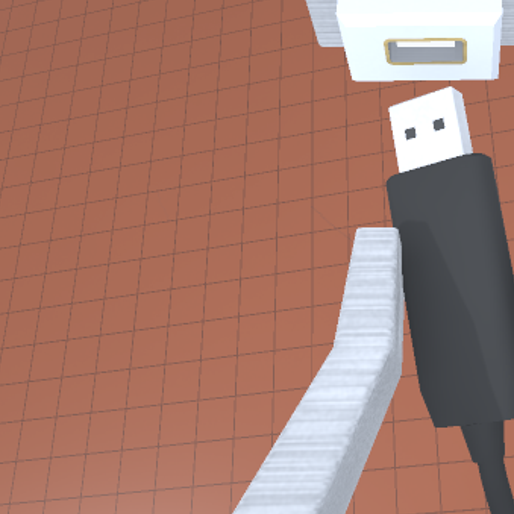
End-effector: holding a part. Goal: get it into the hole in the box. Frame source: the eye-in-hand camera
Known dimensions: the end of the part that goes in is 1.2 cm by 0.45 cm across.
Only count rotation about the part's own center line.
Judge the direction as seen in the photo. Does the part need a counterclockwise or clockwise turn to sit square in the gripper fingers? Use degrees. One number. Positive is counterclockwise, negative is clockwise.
-24
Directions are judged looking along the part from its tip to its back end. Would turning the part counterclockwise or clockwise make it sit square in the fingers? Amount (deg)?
counterclockwise, 24°
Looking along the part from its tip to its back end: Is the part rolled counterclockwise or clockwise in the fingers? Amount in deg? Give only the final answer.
clockwise, 24°
